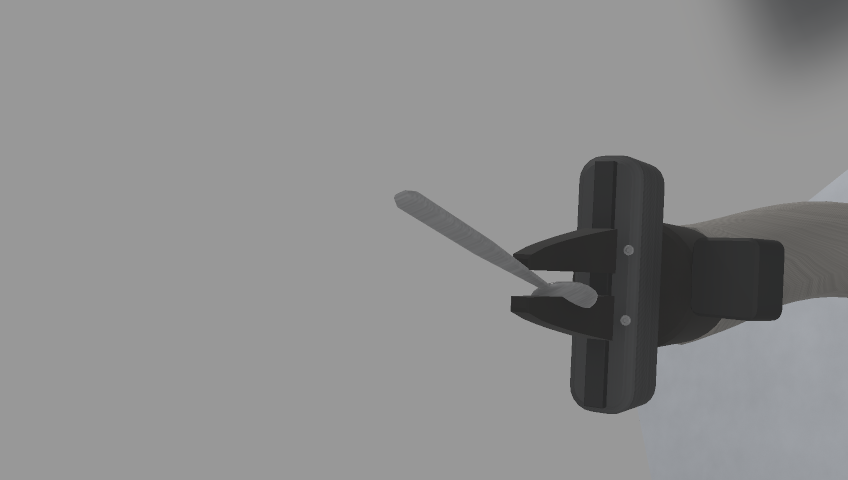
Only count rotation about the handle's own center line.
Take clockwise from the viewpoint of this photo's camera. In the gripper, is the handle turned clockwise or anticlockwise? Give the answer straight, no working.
Anticlockwise

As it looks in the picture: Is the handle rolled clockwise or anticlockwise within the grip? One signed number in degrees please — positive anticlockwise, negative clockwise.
22.8
